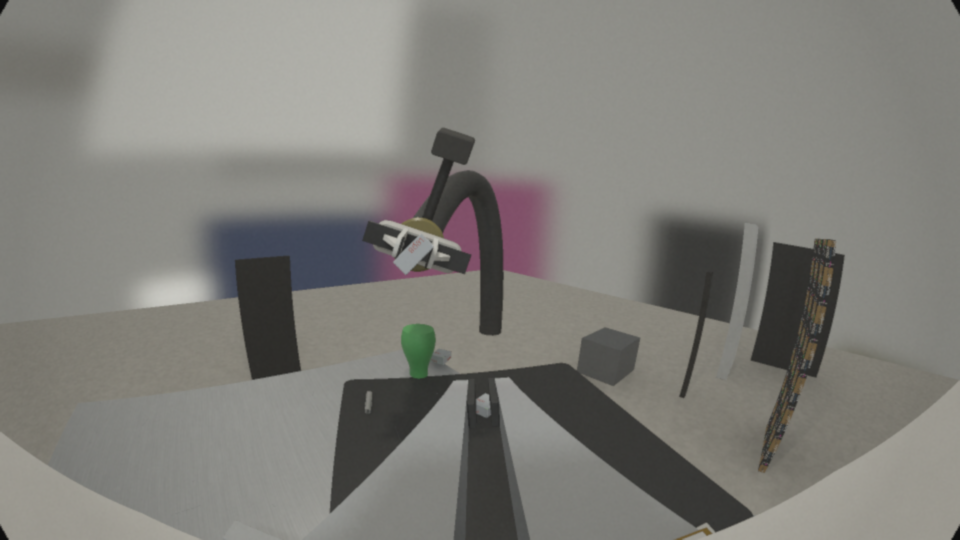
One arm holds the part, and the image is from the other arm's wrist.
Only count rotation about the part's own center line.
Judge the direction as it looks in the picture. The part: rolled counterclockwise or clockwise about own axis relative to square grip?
clockwise
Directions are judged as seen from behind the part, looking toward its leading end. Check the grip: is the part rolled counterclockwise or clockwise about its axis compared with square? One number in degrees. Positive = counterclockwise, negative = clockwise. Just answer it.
26.6
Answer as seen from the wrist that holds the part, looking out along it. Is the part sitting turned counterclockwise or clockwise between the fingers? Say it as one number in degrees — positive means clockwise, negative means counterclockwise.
-26.6
